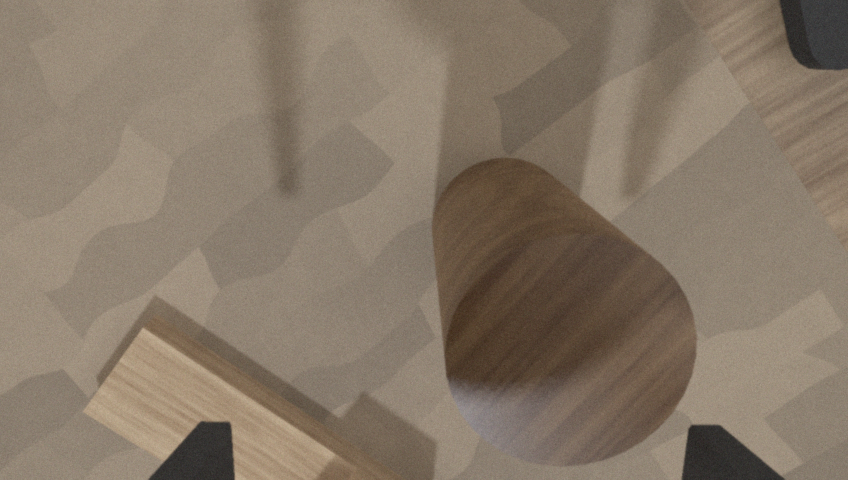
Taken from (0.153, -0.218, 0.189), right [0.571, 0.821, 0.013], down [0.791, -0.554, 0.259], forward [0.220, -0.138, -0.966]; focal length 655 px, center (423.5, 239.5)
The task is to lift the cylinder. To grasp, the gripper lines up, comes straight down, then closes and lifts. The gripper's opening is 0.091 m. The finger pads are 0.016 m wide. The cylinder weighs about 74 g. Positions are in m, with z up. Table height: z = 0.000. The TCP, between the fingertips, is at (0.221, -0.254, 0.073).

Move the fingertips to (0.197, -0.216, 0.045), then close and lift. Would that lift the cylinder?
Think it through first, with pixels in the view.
Open fingertips: (329, 221) and (731, 226)
Their height above the table: 0.045 m
Way in: clear.
The fingers overlap it by 0.043 m from their tips.
Width at the pads: 0.041 m
Once gripped, the pads press on it about 5° from head-on.
Weight: about 74 g
Center of mass: (527, 274), 0.013 m horizontally from the middle of where it's gripped
The pads can hold that.
Answer: Yes

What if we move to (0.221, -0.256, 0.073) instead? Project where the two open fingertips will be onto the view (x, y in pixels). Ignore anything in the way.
(224, 459) and (674, 462)

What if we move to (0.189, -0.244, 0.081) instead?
(149, 318) and (665, 323)

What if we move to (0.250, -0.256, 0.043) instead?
(331, 474) and (687, 476)

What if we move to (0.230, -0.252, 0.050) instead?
(290, 420) and (673, 423)

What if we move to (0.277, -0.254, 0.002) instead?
(402, 453) and (681, 455)

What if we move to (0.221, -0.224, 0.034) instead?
(368, 304) and (728, 308)
